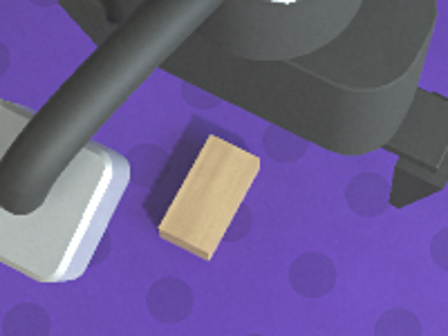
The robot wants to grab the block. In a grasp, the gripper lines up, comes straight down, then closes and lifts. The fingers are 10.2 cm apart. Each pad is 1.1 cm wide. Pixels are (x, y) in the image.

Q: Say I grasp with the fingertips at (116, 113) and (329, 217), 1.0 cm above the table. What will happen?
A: It's held firmly, and lifts cleanly.
